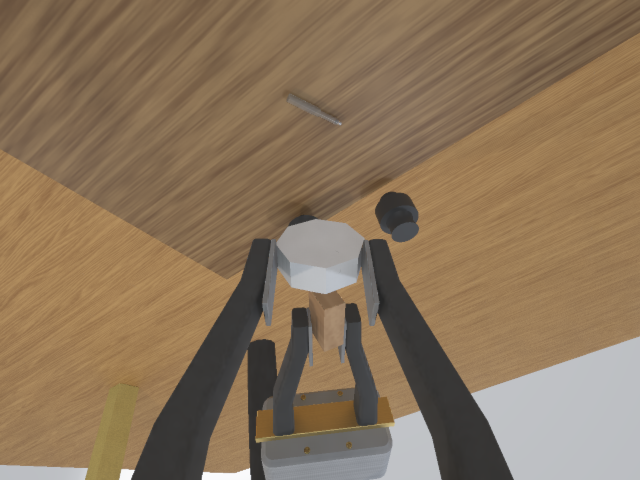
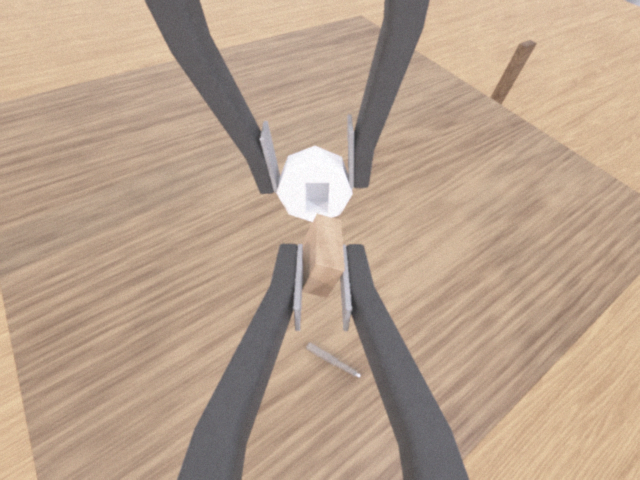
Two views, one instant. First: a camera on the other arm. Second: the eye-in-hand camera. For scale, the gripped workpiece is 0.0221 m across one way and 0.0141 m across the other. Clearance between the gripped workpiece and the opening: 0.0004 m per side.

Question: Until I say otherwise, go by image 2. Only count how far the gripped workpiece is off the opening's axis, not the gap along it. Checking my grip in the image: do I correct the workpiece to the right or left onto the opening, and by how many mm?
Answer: Left, 2.8 mm
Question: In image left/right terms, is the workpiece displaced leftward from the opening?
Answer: No
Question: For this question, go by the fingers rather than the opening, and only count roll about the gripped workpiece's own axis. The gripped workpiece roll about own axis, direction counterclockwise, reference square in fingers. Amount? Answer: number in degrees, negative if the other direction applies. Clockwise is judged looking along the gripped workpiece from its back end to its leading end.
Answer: -20
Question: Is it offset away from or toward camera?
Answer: Away
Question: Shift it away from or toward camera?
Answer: Toward
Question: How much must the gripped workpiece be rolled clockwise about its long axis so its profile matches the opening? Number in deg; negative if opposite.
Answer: -20
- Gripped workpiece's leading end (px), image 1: (326, 294)
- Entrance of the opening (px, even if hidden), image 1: (322, 264)
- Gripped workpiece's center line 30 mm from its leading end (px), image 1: (326, 328)
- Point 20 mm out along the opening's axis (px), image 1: (322, 291)
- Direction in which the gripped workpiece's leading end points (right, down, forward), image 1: [0.00, -0.84, -0.55]
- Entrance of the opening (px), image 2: (316, 198)
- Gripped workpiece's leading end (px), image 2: (321, 230)
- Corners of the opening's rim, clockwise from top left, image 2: (304, 182), (329, 182), (328, 213), (305, 213)
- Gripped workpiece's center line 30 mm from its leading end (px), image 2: (321, 269)
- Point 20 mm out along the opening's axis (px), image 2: (316, 218)
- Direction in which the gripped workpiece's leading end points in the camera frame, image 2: [0.00, -0.67, 0.74]
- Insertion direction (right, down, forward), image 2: [0.00, -0.67, 0.74]
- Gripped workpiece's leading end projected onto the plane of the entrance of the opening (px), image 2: (321, 203)
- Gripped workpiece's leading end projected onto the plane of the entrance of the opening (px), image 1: (326, 260)
